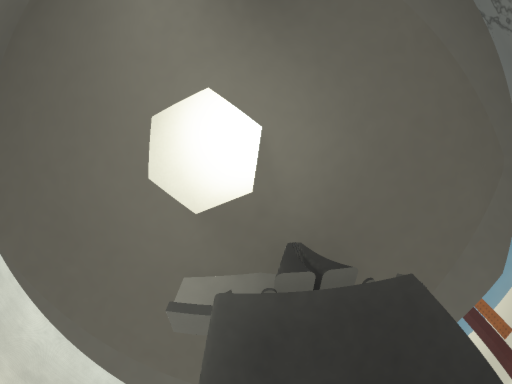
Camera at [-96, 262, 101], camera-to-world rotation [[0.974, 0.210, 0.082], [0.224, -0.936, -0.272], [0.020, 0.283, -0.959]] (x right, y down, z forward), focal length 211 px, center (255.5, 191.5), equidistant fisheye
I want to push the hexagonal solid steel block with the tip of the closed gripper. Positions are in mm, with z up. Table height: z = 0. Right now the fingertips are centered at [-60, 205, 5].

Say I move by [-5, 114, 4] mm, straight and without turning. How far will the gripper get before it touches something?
All the way
